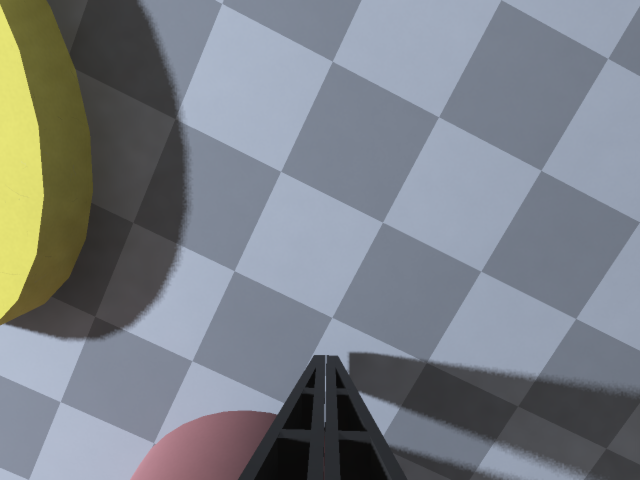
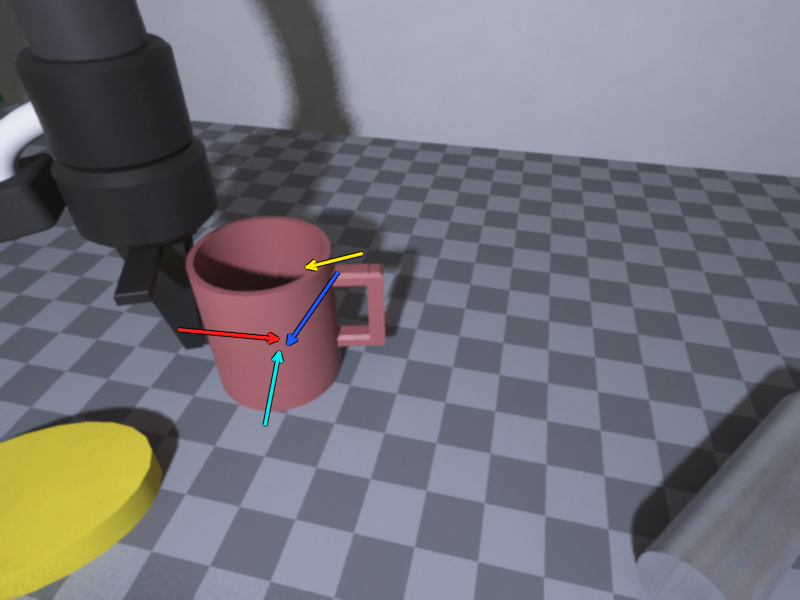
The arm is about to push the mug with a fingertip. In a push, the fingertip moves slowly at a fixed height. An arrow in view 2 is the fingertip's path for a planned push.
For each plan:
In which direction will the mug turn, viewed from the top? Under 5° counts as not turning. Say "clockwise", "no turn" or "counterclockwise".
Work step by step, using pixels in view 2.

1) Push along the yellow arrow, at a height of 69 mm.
Center of mass: (284, 320)
Path: (361, 253) to (307, 267)
The line of the push goes through the center of mass.
That leaves almost no lever to turn it.
Answer: no turn
